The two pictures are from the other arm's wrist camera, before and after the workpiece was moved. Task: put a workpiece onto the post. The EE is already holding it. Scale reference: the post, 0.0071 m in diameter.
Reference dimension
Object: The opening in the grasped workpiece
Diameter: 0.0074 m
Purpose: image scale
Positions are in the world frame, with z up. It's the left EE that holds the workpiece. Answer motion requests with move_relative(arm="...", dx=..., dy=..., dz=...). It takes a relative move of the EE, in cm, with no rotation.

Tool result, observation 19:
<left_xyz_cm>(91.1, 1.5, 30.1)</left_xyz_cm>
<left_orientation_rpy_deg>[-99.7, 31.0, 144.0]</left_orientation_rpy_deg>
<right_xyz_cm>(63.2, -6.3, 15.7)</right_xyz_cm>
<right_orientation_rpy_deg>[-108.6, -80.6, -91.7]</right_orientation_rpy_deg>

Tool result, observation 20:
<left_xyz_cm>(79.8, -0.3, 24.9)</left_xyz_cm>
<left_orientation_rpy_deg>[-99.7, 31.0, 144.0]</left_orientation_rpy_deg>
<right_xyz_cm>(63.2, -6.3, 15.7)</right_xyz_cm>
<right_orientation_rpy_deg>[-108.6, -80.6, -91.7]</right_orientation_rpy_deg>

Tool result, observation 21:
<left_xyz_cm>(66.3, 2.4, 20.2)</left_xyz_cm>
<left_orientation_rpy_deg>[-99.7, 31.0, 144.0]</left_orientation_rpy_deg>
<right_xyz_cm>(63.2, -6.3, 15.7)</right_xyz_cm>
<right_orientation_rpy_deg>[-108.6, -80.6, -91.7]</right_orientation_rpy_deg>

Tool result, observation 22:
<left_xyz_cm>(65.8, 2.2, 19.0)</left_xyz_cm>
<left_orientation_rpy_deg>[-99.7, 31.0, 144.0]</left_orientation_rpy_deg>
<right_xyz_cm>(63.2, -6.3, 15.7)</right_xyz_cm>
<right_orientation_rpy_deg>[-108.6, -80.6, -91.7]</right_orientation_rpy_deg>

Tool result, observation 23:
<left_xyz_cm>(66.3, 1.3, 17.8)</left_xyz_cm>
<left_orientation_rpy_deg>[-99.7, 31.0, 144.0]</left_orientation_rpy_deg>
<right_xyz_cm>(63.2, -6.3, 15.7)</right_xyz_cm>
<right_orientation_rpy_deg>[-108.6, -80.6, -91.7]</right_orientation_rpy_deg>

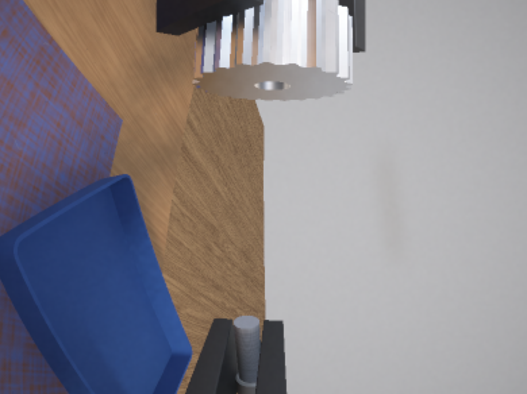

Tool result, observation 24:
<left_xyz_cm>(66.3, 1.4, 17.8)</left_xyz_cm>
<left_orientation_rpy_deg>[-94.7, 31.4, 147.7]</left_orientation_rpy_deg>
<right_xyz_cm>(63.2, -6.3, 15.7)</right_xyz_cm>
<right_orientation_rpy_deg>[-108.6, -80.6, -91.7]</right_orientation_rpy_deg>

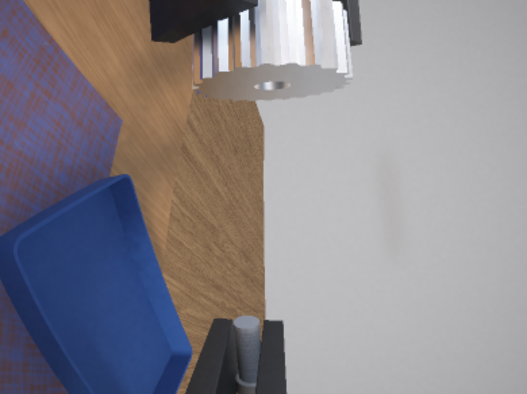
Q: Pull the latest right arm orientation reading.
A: [-108.6, -80.6, -91.7]

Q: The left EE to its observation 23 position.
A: move_relative(arm="left", dx=0.0, dy=-0.1, dz=0.0)

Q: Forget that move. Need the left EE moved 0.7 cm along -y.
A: move_relative(arm="left", dx=0.0, dy=-0.7, dz=0.0)
